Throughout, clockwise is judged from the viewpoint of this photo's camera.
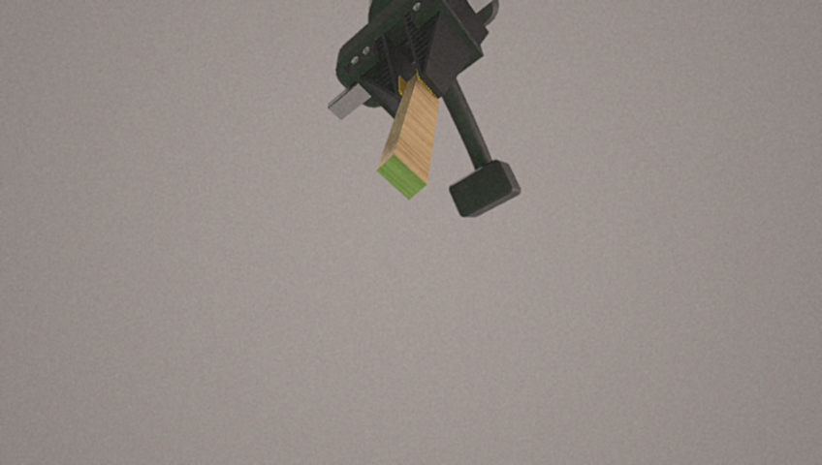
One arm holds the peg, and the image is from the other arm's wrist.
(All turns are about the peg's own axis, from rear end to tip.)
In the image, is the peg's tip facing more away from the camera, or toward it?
toward
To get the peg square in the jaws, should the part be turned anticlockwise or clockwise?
clockwise
